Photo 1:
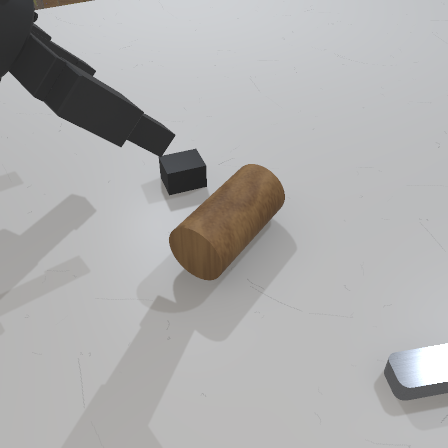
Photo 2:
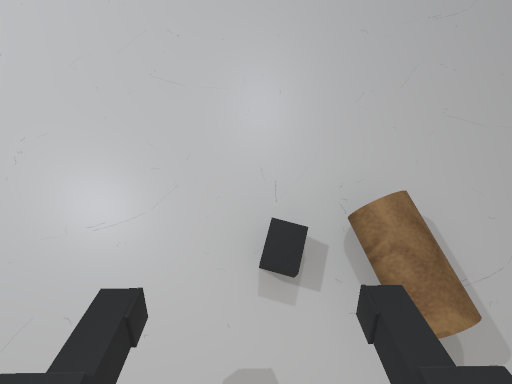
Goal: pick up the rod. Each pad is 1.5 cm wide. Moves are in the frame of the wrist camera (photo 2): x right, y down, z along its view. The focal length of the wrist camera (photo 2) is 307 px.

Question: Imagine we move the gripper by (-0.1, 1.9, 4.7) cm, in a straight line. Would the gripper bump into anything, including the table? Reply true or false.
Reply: false

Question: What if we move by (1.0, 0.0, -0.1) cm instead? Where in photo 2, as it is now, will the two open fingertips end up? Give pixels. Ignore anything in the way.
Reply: (171, 303) and (384, 300)

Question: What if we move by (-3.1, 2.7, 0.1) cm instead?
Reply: (70, 367) and (280, 364)
